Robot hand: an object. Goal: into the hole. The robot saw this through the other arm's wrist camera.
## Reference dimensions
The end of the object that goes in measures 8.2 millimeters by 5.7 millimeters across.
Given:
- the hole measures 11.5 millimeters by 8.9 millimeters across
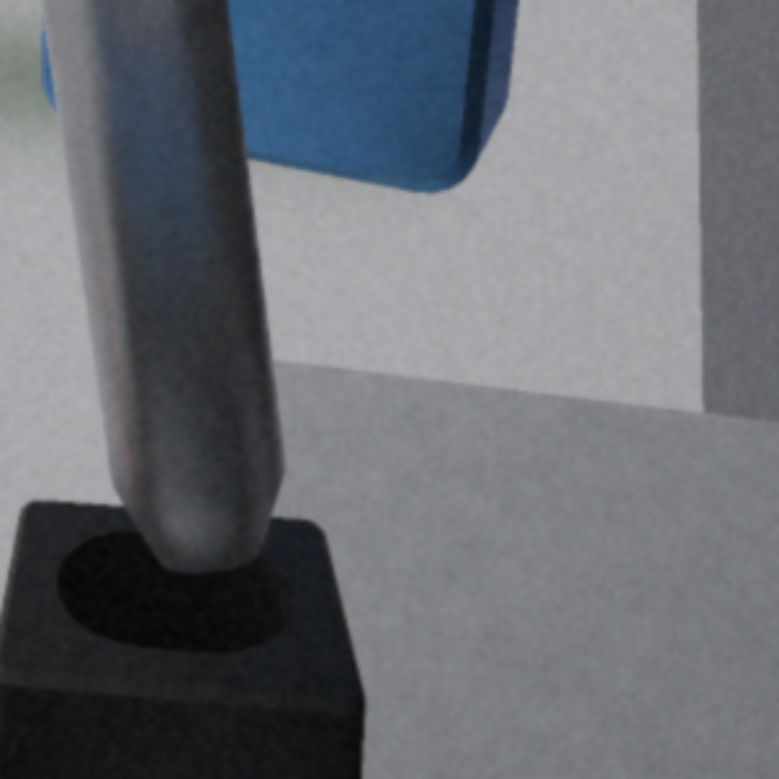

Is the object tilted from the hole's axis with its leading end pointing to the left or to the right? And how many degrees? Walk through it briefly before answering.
Leading end at (208, 548)
20 mm back along its center line: (153, 139)
If it were straight, that would be at (224, 136)
The difference has a component of 70.8 px to the left
At about 22.4 px/mm, that's 70.8 / 22.4 = 3.2 mm
Its tail end leans asin(3.2 / 20) = 9° that way, so its leading end points to the right
Answer: Right, 9°
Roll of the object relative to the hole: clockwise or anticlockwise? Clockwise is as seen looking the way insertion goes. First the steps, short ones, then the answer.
Across its leading end, its midline runs from (156, 554) to (260, 541)
Matched to the hole, that would run from (156, 551) to (261, 544)
So it's rolled about 5° anticlockwise
Answer: Anticlockwise
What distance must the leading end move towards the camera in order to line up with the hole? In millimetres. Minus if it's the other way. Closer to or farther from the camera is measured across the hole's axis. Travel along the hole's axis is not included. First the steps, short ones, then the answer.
Leading end at (208, 548), hole at (173, 587)
Gap along the axis ≈ 3.3 mm
Pushed straight in, it lands at (206, 613)
Its miss has a component of 22.3 px nearer to the camera
Scale that way ≈ 13.54 px/mm
Offset = 22.3 / 13.54 = 1.6 mm
Answer: -1.6
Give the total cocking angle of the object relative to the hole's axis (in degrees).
9°
